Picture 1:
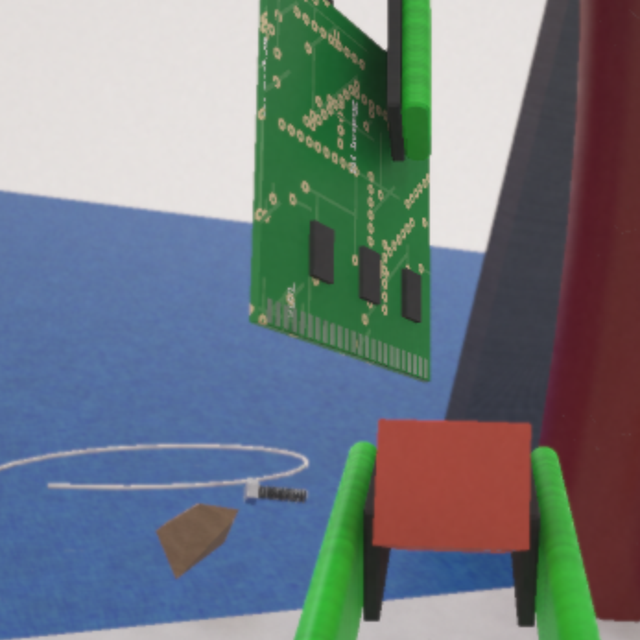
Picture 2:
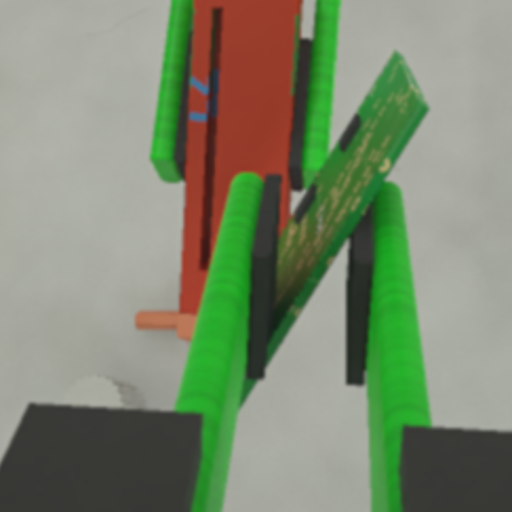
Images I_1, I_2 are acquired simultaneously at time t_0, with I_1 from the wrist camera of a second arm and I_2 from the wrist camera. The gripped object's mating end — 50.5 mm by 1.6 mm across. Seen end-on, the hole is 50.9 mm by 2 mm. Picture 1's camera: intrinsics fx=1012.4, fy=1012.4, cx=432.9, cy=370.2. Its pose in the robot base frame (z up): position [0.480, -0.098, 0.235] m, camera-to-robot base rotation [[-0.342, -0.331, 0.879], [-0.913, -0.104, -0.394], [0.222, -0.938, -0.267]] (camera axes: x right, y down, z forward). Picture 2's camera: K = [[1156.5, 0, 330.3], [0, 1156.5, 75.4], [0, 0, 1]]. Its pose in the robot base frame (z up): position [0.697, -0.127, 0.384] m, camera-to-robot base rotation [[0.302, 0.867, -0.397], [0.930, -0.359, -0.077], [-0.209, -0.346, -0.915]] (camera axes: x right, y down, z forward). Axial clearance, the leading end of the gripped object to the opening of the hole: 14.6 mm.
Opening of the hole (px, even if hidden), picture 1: [486, 448]
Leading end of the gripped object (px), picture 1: [351, 356]
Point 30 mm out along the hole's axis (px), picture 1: [490, 266]
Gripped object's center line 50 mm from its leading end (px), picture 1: [354, 75]
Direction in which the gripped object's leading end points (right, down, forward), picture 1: [0.01, 0.98, -0.21]
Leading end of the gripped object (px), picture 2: [323, 172]
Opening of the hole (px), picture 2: [210, 140]
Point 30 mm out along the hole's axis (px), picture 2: [184, 170]
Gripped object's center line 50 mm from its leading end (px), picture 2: [320, 252]
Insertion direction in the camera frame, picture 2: [0.04, -0.11, 0.99]
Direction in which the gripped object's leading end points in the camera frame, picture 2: [0.00, -0.13, 0.99]
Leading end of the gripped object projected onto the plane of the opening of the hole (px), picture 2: [326, 157]
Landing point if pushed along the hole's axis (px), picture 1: [347, 445]
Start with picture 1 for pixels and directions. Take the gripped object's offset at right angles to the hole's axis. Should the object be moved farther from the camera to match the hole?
No
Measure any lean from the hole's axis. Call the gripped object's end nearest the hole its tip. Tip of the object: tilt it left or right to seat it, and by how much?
Left by 2.2°
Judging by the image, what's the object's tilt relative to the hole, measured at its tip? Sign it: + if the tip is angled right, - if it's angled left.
2.2°
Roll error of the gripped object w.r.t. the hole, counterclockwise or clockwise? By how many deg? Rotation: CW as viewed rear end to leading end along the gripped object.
Clockwise, 28.0°
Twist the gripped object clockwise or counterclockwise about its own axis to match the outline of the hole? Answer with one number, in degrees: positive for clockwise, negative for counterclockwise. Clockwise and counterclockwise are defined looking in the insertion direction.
-28.0
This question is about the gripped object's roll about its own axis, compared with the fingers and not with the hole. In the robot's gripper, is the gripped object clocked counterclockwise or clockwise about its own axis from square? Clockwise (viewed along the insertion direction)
Clockwise
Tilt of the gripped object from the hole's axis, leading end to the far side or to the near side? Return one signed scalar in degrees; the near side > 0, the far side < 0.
1.5
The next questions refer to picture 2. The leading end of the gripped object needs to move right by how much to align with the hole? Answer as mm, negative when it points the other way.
-22.1
